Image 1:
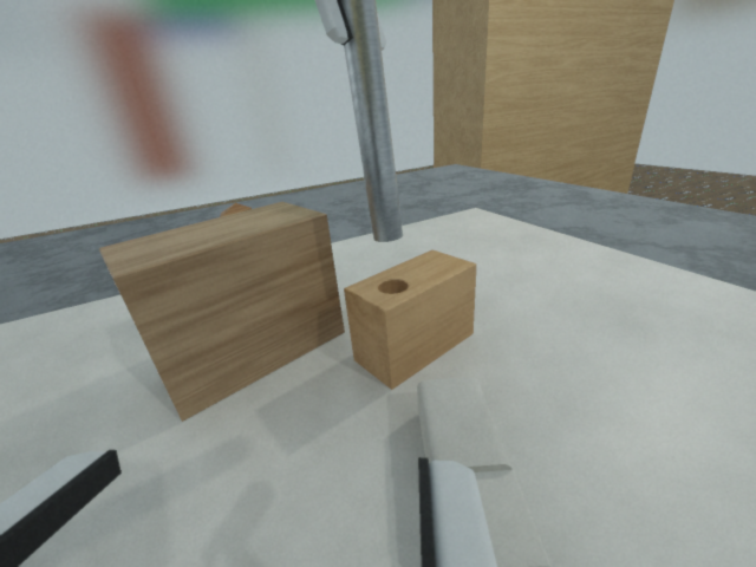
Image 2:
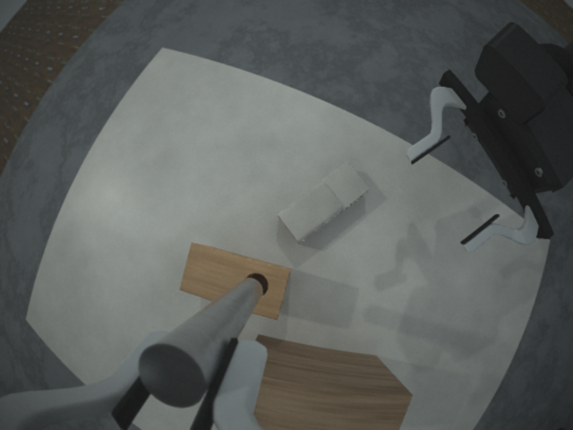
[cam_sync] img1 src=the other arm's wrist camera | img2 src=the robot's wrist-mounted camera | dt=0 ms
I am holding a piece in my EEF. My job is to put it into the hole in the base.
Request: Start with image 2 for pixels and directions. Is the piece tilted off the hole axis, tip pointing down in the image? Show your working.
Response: Tip at (249, 290)
50 mm back along its center line: (221, 321)
If it were straight, that would be at (220, 309)
The difference has a component of 12.4 px down in the image
At about 3.51 px/mm, that's 12.4 / 3.51 = 3.5 mm
Its tail end leans asin(3.5 / 50) = 4° that way, so its tip points up in the image
So: No
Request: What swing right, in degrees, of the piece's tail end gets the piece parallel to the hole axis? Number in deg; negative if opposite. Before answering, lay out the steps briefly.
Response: Tip at (249, 290)
50 mm back along its center line: (221, 321)
If it were straight, that would be at (220, 309)
The difference has a component of 0.9 px right
At about 3.51 px/mm, that's 0.9 / 3.51 = 0.3 mm
Its tail end leans asin(0.3 / 50) = 0° that way
So: 0
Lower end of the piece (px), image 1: (388, 237)
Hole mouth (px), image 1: (393, 285)
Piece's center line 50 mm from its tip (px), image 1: (369, 98)
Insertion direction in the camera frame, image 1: [0.08, 0.89, 0.46]
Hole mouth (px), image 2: (255, 285)
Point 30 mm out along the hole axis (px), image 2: (246, 291)
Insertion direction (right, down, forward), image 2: [0.03, 0.17, 0.99]
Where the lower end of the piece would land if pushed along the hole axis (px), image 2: (256, 286)
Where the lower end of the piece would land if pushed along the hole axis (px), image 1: (391, 285)
